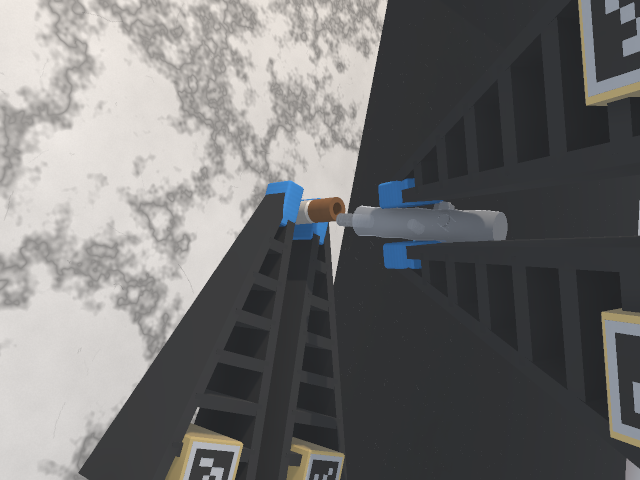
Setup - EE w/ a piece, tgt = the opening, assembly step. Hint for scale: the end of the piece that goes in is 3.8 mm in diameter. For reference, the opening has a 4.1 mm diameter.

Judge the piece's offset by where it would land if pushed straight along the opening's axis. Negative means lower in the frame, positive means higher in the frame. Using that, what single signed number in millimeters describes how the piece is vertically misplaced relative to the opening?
-3 mm
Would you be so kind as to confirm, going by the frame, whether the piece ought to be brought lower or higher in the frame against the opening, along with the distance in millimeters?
Higher, 3 mm
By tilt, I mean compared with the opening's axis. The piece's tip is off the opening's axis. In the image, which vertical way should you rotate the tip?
Down
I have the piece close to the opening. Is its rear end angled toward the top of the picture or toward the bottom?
Bottom
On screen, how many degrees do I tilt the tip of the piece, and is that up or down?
6°, down
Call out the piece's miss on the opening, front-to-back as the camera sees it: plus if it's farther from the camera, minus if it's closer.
-4 mm
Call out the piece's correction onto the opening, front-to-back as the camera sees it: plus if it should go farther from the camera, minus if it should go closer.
+4 mm
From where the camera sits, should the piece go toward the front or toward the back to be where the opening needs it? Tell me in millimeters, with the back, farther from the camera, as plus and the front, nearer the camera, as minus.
+4 mm
